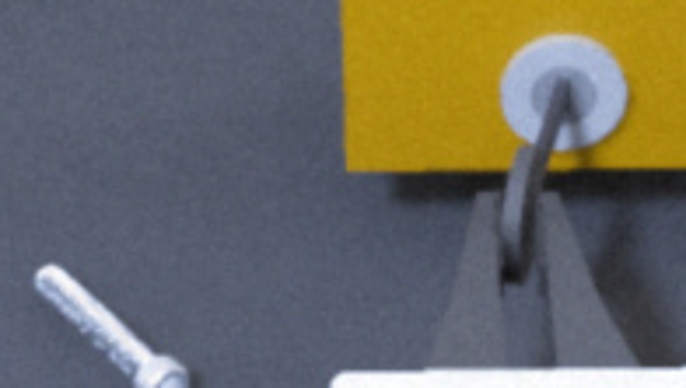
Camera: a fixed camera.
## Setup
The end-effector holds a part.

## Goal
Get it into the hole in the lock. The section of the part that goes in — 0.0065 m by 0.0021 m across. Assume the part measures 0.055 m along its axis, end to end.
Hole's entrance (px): [563, 96]
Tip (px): [565, 84]
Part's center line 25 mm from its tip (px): [541, 157]
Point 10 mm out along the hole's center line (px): [566, 124]
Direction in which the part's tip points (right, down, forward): [0.19, -0.62, 0.76]
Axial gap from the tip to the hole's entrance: 0.4 mm
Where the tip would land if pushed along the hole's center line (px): [565, 83]
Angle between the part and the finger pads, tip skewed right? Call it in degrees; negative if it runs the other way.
12.5
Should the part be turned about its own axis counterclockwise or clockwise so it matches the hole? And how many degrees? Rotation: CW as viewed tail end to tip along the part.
0.0 degrees
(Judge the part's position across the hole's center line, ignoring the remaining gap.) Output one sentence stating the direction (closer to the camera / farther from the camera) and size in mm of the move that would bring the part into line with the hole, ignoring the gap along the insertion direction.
Move it 2.6 mm farther from the camera.
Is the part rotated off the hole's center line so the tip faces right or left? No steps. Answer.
Right
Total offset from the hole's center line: 2.6 mm
